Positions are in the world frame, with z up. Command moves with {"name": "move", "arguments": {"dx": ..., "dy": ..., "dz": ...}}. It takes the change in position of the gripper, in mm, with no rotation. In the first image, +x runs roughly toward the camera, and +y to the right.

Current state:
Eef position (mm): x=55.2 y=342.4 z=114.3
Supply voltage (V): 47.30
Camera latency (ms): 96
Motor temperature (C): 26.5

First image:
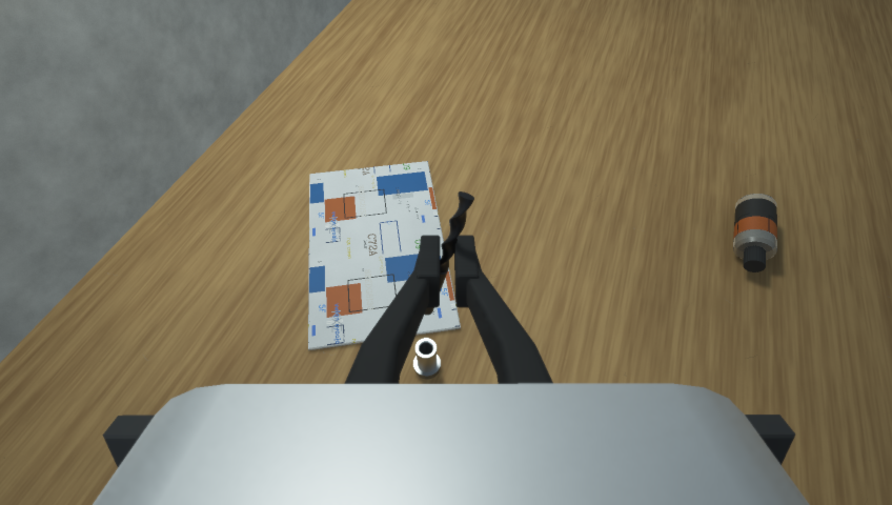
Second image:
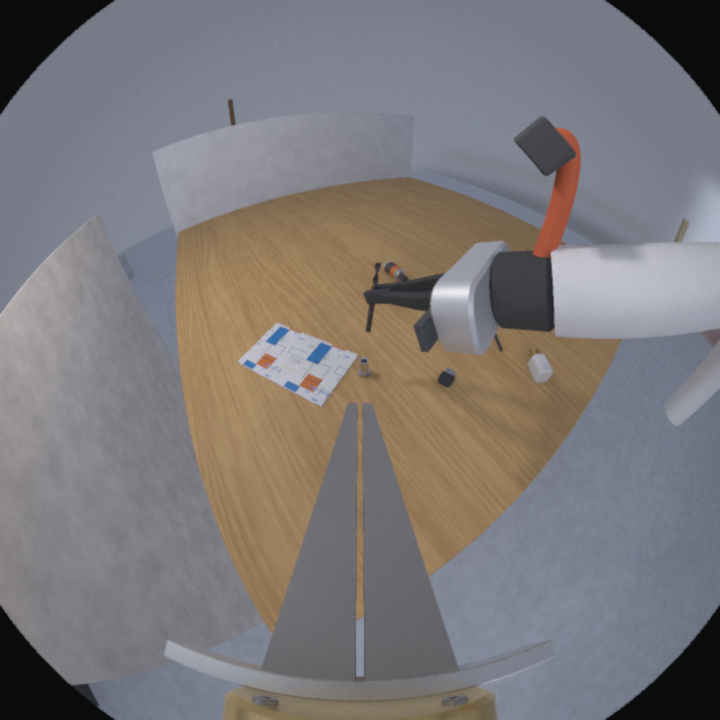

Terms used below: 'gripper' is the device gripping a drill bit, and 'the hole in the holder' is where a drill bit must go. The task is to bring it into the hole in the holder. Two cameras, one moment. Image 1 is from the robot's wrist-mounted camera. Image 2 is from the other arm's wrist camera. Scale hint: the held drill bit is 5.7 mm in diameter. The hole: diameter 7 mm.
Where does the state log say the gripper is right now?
x=55.2 y=342.4 z=114.3
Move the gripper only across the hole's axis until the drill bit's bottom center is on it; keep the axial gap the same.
{"name": "move", "arguments": {"dx": -4.3, "dy": -1.5, "dz": 0.0}}
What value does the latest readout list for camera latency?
96 ms
